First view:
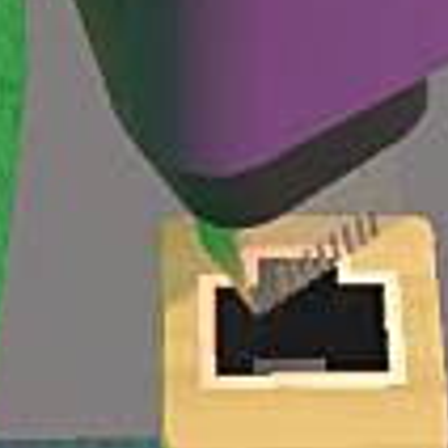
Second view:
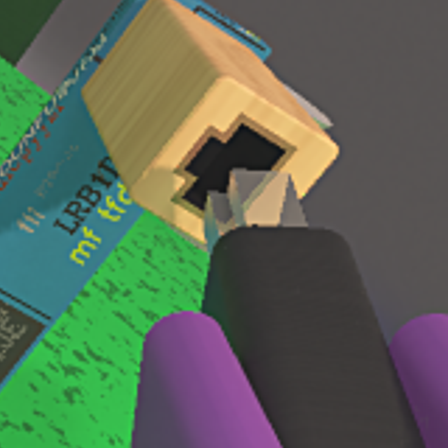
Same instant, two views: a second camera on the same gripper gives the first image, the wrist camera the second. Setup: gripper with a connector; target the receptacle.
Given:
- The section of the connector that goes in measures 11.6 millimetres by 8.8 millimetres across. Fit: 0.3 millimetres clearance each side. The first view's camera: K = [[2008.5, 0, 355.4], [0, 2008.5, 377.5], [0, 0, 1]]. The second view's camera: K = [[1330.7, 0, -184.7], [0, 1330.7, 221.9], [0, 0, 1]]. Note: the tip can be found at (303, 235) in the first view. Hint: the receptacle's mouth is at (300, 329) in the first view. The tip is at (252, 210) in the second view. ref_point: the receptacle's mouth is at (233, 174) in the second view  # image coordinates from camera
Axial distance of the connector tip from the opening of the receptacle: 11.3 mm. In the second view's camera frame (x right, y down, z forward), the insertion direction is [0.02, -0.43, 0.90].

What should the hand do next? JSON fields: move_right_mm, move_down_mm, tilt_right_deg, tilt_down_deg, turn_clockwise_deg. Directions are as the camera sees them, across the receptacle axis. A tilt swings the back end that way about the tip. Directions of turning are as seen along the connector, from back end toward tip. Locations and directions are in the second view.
{"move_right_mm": 0.7, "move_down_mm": 0.1, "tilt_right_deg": 6, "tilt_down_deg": -8, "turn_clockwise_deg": 31}
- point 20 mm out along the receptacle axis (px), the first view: (316, 169)
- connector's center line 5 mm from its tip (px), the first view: (293, 194)
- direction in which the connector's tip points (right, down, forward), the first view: [0.10, 0.46, 0.88]
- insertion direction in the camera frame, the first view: [-0.07, 0.47, 0.88]
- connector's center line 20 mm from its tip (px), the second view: (280, 312)
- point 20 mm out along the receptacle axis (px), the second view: (279, 243)
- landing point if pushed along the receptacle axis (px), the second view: (227, 173)
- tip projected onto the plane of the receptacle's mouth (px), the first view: (295, 321)
